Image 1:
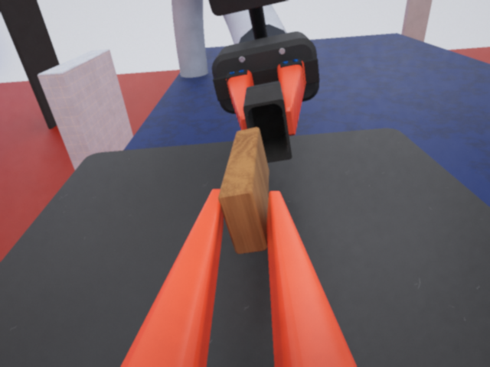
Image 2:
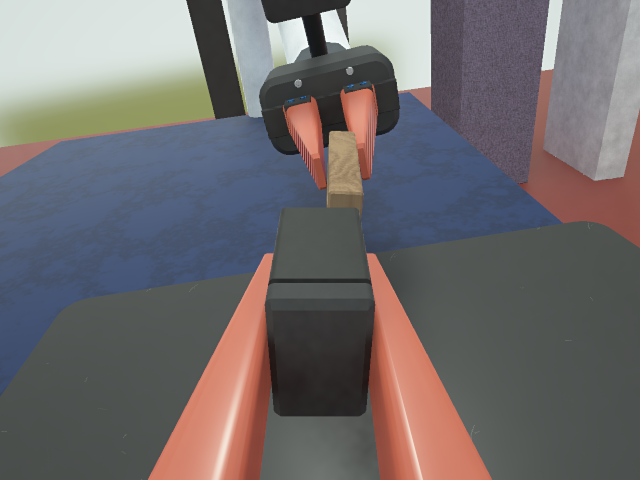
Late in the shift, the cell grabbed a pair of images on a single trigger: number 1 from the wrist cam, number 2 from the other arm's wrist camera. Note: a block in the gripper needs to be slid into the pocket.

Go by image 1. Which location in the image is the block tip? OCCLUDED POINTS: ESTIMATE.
[253, 152]
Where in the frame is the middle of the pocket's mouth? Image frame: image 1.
[268, 133]
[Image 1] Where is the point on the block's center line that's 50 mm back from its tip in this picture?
[245, 208]
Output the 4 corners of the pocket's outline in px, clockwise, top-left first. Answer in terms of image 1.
[245, 108], [281, 102], [289, 157], [256, 162]
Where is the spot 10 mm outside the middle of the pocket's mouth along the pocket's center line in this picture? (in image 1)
[268, 140]
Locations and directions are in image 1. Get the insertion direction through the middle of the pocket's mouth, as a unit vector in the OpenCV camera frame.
[0.04, -0.51, 0.86]
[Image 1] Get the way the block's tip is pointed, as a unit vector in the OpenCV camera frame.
[0.07, -0.48, 0.87]
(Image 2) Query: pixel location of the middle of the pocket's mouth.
[319, 260]
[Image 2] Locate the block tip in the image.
[343, 225]
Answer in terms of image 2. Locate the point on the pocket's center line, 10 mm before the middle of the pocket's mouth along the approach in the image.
[319, 243]
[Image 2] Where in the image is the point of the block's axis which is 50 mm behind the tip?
[340, 166]
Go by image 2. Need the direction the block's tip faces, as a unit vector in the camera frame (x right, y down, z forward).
[-0.02, 0.54, -0.84]
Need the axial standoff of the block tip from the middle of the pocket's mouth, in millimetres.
21.1 mm
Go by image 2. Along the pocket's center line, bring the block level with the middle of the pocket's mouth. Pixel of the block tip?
[346, 260]
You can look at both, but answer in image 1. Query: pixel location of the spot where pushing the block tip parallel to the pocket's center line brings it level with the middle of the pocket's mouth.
[253, 135]
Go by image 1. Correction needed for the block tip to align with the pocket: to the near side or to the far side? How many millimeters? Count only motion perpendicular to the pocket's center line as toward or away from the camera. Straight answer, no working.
Near side, 1.2 mm
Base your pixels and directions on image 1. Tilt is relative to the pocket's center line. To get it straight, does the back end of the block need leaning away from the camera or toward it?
Away from the camera
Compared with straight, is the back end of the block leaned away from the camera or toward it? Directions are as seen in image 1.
Toward the camera
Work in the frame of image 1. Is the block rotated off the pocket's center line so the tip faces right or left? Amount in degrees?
Right, 1.7°
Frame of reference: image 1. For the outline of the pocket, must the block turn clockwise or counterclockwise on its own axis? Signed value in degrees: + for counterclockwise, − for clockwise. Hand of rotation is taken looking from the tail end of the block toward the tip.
-2.5
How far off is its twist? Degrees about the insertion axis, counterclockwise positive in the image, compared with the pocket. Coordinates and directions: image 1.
+2.5
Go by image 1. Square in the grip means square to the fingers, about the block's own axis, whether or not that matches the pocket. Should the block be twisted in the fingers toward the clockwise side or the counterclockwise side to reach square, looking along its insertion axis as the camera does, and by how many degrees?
the clockwise side, 15.2 degrees
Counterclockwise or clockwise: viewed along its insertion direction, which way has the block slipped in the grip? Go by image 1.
It has slipped counterclockwise in the grip.
